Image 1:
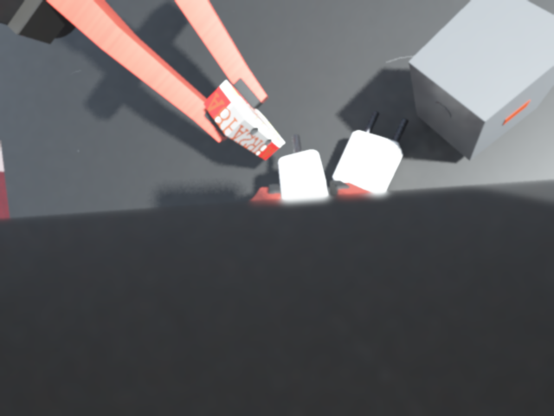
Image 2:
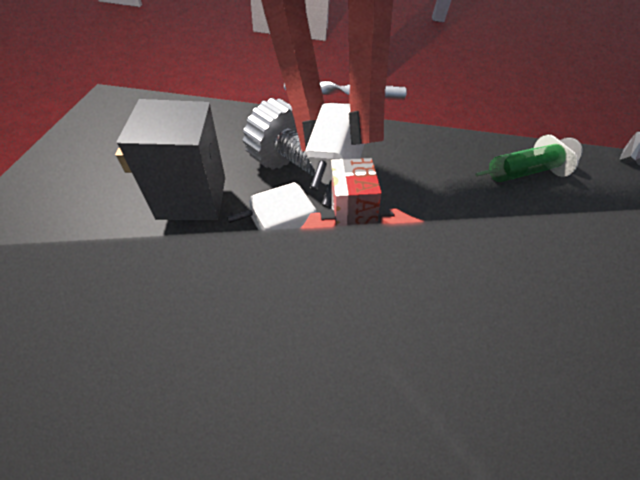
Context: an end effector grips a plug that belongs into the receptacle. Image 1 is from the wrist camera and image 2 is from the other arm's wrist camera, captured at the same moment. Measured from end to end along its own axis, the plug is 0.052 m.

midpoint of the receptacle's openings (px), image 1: [261, 136]
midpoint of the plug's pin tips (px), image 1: [299, 148]
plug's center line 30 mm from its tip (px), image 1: [305, 189]
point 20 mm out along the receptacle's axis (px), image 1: [281, 162]
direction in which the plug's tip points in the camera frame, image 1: [-0.08, -0.84, 0.54]
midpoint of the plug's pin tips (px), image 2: [319, 198]
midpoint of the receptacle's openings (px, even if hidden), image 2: [345, 201]
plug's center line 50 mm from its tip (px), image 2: [345, 123]
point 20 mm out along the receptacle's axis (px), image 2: [341, 176]
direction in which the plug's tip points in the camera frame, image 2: [-0.29, 0.91, -0.29]
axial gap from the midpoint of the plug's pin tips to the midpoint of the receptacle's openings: 16 mm
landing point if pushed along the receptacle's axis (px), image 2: [321, 218]
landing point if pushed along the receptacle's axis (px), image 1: [283, 128]

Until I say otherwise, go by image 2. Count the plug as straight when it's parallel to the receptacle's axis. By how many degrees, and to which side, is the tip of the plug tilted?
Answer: 22° to the left

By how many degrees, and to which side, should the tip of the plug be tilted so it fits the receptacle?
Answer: 22° to the right

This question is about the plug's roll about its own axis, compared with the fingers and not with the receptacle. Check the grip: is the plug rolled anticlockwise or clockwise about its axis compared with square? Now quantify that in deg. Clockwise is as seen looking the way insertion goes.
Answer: anticlockwise, 15°

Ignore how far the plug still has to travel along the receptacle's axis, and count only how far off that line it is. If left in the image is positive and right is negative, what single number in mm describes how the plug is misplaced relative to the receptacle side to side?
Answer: +13 mm

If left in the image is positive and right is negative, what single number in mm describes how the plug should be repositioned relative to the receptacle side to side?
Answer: -13 mm

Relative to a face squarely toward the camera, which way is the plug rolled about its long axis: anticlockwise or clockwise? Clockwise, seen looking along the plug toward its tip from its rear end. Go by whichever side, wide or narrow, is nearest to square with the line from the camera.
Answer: clockwise

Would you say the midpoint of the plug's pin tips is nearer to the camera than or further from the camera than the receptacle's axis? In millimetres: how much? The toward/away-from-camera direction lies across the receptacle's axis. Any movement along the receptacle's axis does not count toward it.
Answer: further, 9 mm

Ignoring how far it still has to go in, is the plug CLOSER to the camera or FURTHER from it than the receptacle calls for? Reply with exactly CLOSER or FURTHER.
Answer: FURTHER

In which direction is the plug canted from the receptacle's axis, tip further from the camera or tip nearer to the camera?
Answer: further

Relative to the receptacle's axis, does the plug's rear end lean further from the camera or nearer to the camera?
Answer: nearer

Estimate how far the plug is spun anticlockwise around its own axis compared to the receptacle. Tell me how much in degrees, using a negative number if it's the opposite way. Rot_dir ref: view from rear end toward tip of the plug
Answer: -14

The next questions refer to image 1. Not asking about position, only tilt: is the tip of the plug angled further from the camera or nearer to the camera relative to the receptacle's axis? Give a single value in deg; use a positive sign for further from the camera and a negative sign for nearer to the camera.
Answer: 24

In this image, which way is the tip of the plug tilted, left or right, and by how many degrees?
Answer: Right, 22 degrees

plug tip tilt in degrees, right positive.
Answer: 22

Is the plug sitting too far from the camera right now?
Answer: Yes

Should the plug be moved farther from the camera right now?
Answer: No
